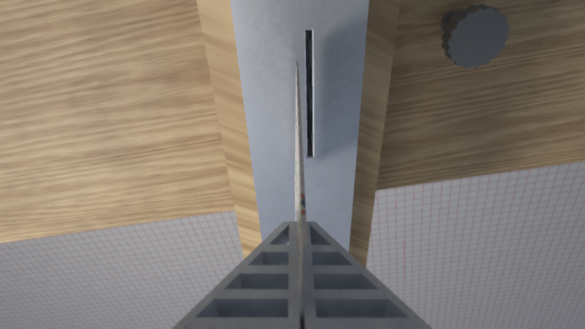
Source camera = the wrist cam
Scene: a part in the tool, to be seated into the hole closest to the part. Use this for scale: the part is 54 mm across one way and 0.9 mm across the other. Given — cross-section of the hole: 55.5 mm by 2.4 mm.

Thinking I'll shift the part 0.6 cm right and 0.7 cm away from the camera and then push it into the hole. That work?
Not yet. That move goes the wrong way. Turn the part 3° counterclockwise, as seen from its rear end. Shift the part 0.6 cm right and 0.7 cm towards the camera. Then push it straight in.
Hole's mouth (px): [309, 101]
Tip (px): [296, 126]
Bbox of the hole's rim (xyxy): [305, 30, 312, 157]
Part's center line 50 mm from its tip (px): [298, 212]
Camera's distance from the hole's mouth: 14.5 cm
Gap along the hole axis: 0.7 cm
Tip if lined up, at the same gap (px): [310, 109]
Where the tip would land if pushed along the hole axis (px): [296, 117]
